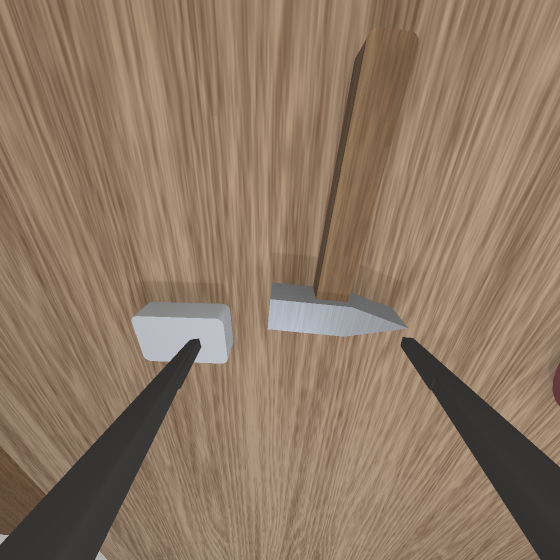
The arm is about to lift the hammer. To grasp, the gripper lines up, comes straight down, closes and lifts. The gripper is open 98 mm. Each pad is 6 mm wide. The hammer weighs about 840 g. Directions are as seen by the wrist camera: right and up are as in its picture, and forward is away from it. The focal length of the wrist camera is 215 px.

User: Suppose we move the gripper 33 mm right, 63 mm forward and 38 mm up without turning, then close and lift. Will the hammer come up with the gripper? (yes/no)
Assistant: no

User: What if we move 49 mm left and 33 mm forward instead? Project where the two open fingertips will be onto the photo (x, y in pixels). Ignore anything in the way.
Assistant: [144, 327] and [294, 326]

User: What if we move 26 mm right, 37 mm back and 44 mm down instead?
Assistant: [237, 509] and [550, 517]

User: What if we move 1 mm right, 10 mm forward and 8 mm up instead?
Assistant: [208, 321] and [391, 319]

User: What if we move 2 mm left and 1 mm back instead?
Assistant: [194, 343] and [397, 341]
